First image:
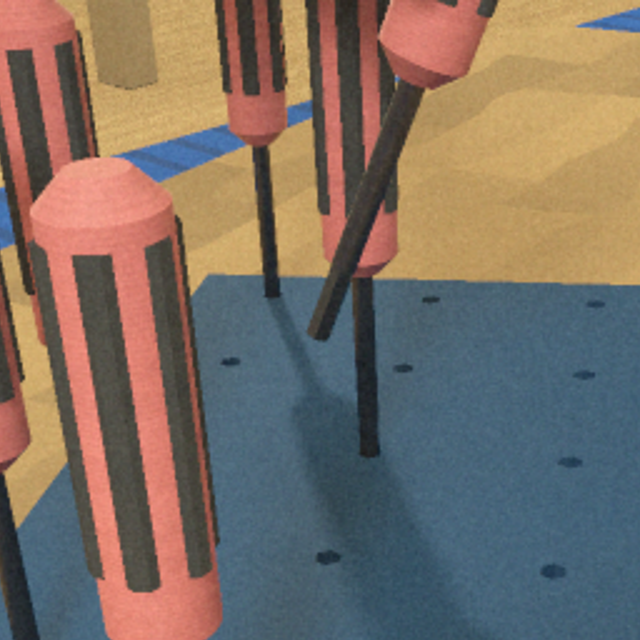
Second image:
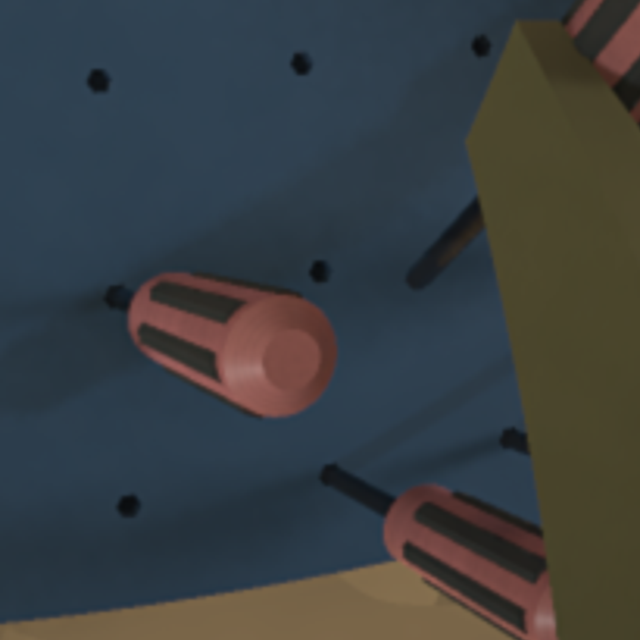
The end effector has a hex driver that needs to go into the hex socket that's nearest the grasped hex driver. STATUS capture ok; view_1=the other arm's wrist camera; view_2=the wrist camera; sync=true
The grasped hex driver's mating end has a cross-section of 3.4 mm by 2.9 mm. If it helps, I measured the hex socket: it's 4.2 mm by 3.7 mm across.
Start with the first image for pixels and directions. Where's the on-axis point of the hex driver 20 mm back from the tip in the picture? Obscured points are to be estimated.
[370, 195]

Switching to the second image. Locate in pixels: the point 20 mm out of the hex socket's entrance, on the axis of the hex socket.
[371, 278]

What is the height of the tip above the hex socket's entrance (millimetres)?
34.5

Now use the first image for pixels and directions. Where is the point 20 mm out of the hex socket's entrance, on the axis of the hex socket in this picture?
[319, 434]

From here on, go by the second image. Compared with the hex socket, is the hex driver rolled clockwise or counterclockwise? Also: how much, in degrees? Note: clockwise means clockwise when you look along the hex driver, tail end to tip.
Can't tell exactly from this view: somewhere between 18 deg clockwise and 20 deg counterclockwise. A closer look or another angle would help.

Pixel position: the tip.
[415, 279]

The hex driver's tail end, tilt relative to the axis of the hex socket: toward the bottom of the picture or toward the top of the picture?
Up

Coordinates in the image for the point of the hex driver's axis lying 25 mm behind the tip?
[485, 206]

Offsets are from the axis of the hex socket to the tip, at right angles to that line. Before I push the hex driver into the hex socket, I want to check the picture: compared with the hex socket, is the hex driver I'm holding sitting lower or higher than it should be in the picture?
higher

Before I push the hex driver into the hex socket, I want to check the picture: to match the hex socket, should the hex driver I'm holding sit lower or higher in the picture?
lower

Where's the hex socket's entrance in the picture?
[320, 271]

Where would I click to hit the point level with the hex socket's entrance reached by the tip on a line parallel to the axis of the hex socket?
[321, 267]

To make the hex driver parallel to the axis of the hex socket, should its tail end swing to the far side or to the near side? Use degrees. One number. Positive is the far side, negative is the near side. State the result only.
+9

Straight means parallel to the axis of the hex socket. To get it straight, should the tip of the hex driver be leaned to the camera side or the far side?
Lean it 9° to the camera side.

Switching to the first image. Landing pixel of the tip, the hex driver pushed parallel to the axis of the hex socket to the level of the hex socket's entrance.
[332, 558]

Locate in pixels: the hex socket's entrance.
[328, 557]

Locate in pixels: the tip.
[317, 336]
